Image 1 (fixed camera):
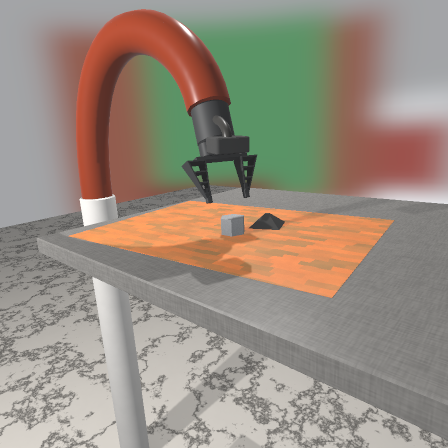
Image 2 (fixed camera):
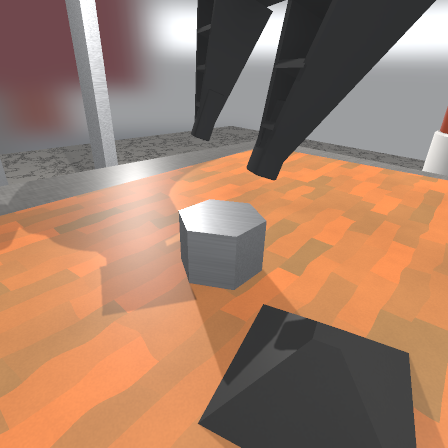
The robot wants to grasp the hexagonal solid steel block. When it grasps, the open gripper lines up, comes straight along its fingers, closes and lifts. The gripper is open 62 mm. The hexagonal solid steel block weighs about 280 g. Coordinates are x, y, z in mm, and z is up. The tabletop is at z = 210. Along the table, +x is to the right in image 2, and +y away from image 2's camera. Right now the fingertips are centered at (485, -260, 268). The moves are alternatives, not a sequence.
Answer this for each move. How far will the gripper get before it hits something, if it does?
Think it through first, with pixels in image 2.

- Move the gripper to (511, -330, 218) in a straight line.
Path of the gripper's tip: (223, 152) to (301, 361)
Height above the table: 58 mm to 8 mm
After 51 mm, a finger hits the hexagonal solid steel block at (235, 219).
Answer: About 51 mm

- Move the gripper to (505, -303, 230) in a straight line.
Path of the gripper's tip: (223, 152) to (274, 277)
Height above the table: 58 mm to 20 mm
After 46 mm, a finger hits the hexagonal solid steel block at (236, 212).
Answer: About 46 mm

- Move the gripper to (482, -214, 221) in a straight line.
Path of the gripper's tip: (223, 152) to (217, 207)
Height above the table: 58 mm to 11 mm
After 40 mm, a finger hits the hexagonal solid steel block at (249, 212).
Answer: About 40 mm
